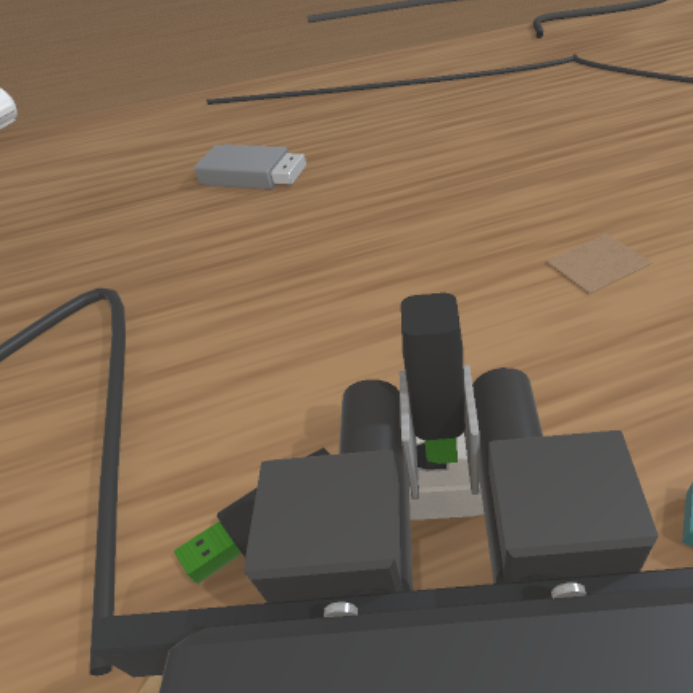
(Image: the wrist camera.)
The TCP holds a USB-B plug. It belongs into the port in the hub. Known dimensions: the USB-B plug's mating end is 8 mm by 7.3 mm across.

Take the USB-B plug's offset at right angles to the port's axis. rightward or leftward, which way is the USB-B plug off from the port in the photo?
rightward
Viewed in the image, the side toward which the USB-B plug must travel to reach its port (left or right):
Left
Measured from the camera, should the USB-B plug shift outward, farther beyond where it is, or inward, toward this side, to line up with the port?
Outward
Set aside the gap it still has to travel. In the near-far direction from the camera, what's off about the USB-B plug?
It's too near the camera.
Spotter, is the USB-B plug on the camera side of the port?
Yes
